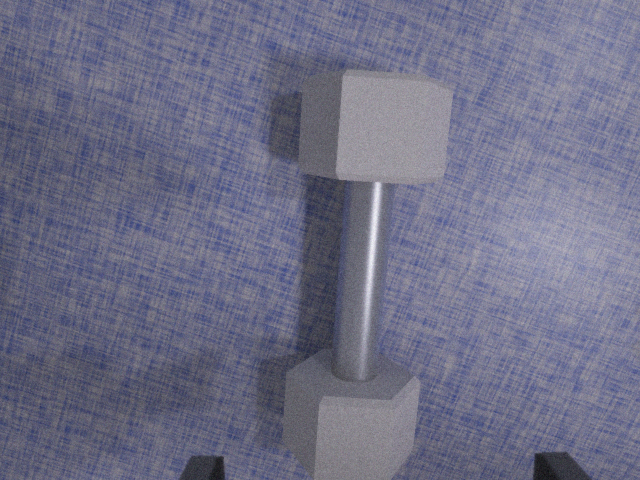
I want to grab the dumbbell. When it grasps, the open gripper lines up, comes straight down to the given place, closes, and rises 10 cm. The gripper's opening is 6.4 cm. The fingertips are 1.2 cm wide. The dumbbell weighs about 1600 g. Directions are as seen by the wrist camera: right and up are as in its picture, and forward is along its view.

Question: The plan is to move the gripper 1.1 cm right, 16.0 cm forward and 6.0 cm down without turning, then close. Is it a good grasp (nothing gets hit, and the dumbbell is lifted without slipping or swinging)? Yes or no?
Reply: No

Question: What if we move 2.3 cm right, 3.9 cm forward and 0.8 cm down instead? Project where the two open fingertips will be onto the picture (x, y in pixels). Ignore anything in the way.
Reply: (329, 441) and (552, 438)

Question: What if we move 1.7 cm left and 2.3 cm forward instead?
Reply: (176, 437) and (427, 434)

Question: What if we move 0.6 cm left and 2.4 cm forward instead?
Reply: (221, 436) and (471, 433)

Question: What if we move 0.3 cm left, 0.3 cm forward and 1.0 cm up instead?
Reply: (216, 425) and (513, 421)
